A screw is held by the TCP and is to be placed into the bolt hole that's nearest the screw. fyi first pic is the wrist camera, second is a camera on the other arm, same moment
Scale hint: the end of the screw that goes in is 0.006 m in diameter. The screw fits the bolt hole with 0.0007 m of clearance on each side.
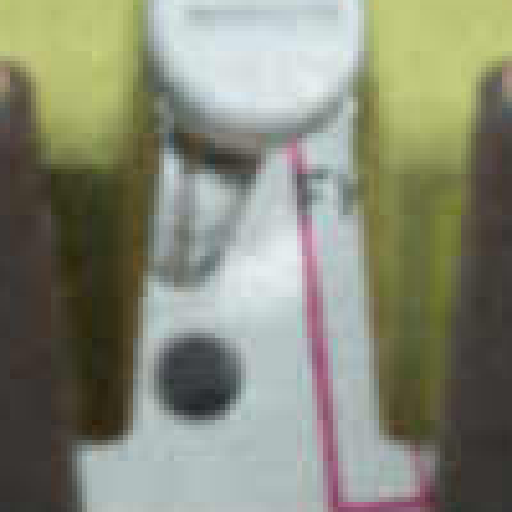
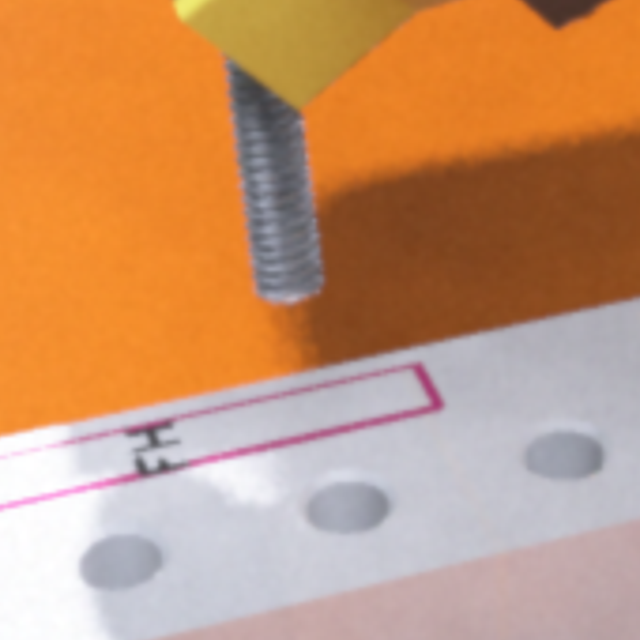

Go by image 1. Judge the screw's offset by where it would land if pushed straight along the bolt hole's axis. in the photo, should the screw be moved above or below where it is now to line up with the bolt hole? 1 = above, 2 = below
2
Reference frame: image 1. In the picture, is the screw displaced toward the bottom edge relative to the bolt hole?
No
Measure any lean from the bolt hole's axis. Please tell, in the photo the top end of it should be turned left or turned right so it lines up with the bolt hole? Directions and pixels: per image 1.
left
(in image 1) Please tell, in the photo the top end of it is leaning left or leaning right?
right
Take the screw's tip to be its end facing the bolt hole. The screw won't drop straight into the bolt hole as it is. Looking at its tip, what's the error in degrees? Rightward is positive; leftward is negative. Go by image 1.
-8.0°
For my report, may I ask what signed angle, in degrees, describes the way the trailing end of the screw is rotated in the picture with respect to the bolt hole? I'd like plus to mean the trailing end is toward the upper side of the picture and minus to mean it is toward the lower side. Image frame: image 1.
+1.9°
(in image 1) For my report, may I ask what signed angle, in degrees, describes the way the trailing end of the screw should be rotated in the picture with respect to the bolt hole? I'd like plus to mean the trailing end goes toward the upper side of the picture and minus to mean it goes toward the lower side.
-1.9°
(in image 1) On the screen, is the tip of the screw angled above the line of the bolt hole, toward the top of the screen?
No
